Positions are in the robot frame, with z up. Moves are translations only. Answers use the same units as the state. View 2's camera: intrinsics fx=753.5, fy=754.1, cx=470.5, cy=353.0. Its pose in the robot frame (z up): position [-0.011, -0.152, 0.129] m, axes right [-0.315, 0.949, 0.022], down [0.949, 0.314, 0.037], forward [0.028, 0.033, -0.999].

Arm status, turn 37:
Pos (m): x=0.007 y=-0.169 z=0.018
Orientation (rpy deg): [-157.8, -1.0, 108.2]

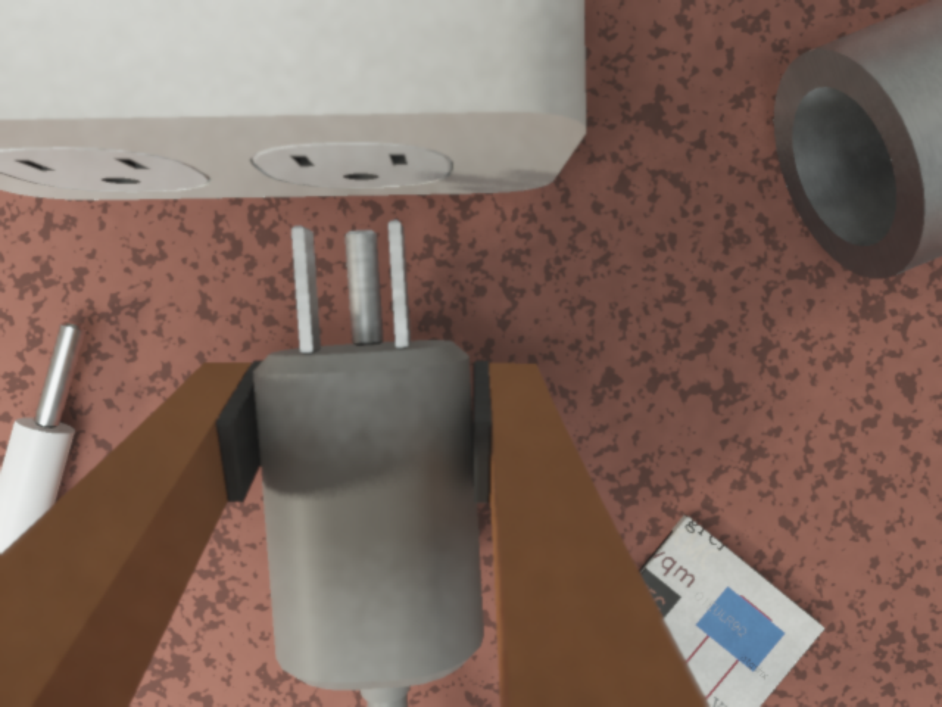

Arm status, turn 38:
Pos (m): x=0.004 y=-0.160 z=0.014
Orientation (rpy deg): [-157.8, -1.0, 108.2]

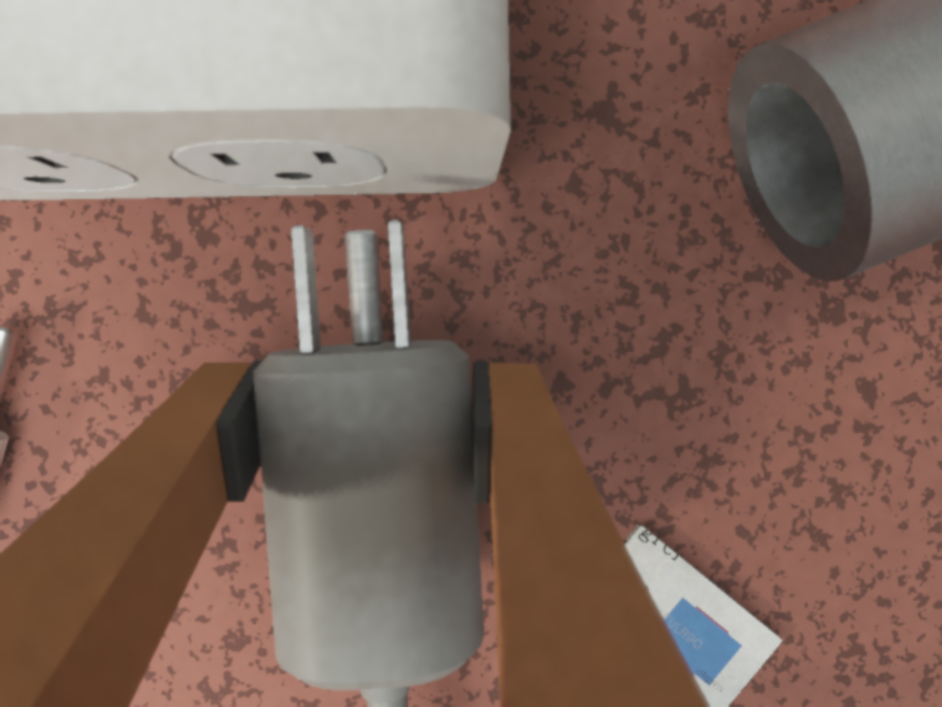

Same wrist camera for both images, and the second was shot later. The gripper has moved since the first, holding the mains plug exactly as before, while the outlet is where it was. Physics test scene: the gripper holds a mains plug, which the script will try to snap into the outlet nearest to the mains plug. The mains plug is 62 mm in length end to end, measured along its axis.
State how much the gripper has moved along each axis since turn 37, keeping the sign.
x=-0.003 y=0.009 z=-0.004
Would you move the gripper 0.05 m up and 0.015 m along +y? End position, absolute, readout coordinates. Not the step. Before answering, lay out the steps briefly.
Now at x=0.004 y=-0.160 z=0.014
Move by x=0.000 y=0.015 z=0.050
x: 0.004 + 0.000 = 0.004
y: -0.160 + 0.015 = -0.145
z: 0.014 + 0.050 = 0.064
Final answer: x=0.004 y=-0.145 z=0.064
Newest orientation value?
[-157.8, -1.0, 108.2]
